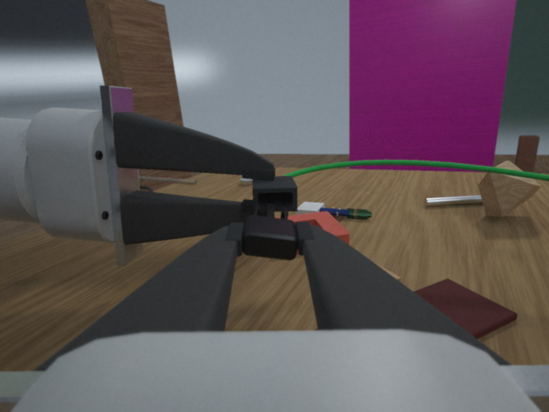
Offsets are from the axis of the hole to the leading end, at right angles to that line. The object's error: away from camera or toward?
Away from the camera.

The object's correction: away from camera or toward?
Toward the camera.

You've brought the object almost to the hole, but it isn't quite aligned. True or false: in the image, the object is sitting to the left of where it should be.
True

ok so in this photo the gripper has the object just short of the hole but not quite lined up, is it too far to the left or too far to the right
too far to the left

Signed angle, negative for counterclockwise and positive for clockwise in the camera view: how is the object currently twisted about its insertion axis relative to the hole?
8°

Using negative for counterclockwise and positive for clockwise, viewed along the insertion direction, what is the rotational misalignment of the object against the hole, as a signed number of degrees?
+8°

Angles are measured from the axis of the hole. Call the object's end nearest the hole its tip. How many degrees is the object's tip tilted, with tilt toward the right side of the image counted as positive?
3°

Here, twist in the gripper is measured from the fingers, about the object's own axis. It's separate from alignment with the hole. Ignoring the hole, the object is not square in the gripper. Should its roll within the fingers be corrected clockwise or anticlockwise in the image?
Anticlockwise

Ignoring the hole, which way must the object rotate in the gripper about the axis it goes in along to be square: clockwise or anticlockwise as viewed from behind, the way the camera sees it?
anticlockwise
